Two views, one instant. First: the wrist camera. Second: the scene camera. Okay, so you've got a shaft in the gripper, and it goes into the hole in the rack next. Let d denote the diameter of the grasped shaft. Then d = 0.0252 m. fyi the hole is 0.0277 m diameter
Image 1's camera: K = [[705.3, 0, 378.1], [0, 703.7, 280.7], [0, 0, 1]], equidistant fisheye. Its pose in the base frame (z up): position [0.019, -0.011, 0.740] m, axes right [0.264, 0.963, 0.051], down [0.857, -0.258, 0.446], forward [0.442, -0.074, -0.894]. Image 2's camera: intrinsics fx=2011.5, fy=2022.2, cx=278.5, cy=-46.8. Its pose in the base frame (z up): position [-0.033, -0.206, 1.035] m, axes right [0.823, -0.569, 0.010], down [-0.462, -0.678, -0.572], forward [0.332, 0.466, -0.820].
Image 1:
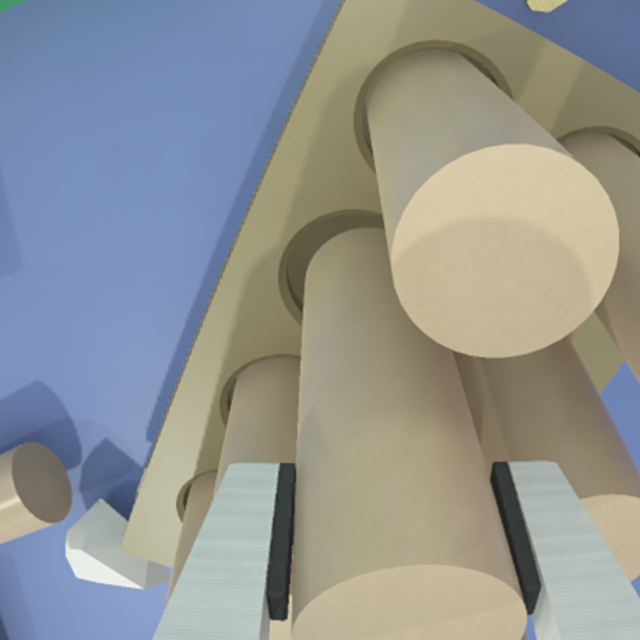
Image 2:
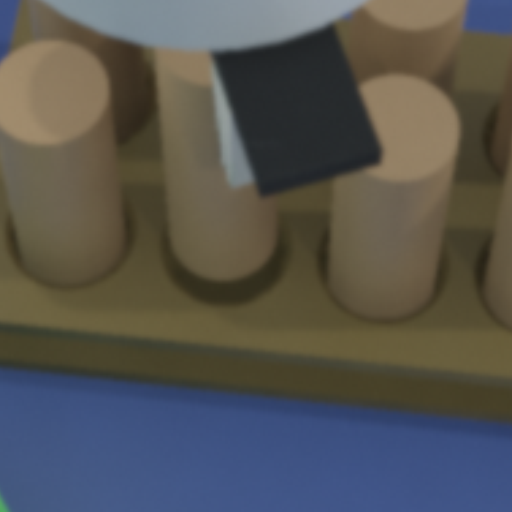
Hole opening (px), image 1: (353, 279)
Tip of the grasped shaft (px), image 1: (367, 285)
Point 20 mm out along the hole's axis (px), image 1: (355, 329)
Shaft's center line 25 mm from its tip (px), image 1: (375, 351)
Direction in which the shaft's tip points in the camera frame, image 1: [-0.07, -0.45, 0.89]
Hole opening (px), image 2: (226, 245)
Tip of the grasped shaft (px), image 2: (223, 231)
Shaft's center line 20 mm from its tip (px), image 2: (222, 188)
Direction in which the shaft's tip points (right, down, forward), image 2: [-0.01, 0.59, 0.81]
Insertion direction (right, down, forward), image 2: [-0.01, 0.57, 0.82]
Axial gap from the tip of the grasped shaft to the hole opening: 1.9 mm
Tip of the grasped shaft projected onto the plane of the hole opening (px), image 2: (223, 235)
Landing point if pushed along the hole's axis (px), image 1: (367, 281)
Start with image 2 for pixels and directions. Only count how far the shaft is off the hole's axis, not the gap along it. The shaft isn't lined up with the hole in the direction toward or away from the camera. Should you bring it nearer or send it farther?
Nearer
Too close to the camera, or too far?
Too far.
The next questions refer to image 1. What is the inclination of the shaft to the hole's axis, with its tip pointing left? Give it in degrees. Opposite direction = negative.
1
